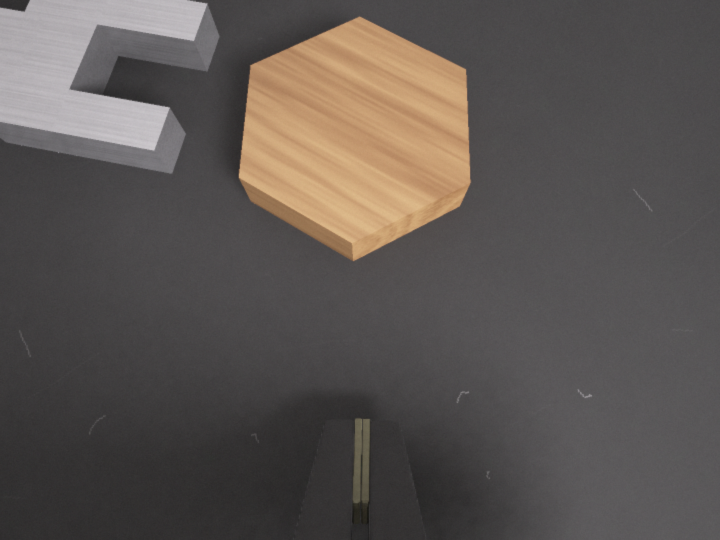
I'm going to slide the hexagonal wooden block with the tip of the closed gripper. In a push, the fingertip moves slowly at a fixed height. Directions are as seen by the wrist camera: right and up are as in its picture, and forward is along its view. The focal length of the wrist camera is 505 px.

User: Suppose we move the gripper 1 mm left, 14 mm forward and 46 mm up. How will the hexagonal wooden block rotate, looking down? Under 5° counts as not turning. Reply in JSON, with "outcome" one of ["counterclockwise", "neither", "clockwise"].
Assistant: {"outcome": "neither"}

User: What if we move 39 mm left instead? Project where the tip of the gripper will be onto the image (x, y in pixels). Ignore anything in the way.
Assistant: [170, 429]
